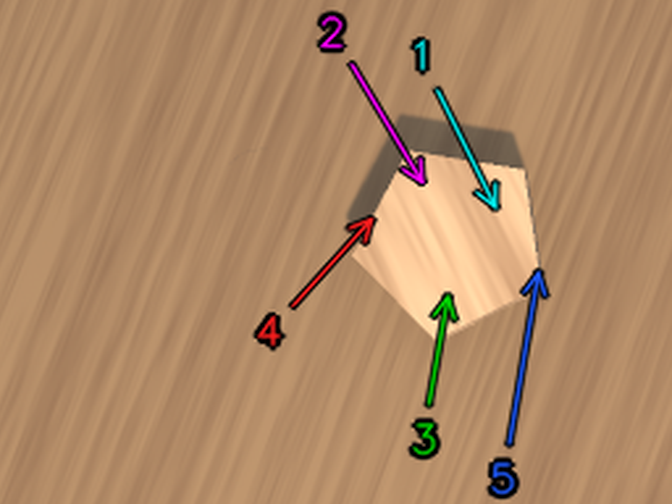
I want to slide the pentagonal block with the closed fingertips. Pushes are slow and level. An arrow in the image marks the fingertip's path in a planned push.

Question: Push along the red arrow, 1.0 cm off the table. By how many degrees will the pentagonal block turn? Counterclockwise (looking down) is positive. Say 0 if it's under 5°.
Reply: -22
